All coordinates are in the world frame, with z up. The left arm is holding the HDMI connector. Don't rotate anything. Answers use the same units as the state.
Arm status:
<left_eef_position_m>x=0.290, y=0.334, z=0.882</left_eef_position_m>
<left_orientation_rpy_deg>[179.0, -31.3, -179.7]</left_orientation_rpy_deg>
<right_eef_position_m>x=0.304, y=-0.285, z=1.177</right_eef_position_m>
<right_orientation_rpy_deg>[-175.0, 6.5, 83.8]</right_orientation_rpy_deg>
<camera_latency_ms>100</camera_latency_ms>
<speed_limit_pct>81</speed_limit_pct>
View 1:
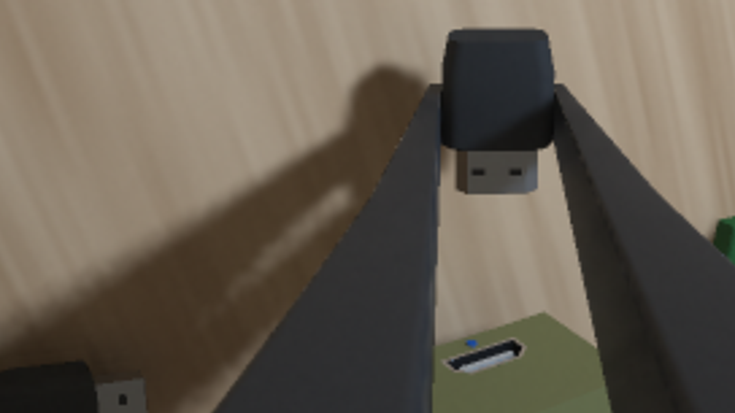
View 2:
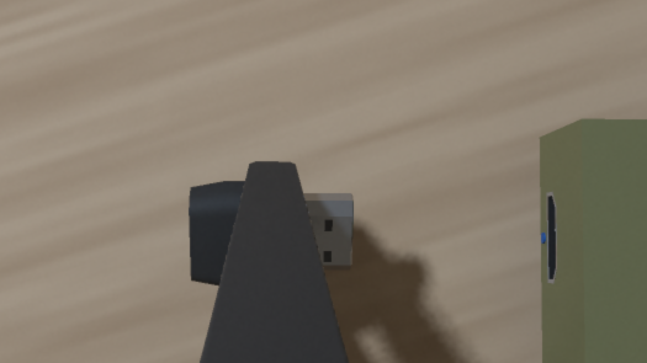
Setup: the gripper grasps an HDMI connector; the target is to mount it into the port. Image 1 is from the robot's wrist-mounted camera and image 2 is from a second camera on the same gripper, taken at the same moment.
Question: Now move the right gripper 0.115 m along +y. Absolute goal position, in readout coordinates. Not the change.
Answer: x=0.304, y=-0.170, z=1.177
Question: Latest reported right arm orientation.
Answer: [-175.0, 6.5, 83.8]
